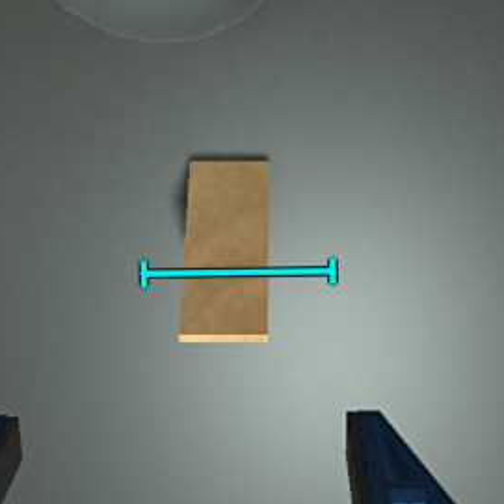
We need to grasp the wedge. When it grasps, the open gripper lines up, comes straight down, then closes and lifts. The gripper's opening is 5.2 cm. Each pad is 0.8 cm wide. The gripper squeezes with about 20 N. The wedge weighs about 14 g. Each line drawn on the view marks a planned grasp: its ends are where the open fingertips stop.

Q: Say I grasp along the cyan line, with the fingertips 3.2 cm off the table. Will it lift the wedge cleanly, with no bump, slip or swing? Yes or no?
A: Yes
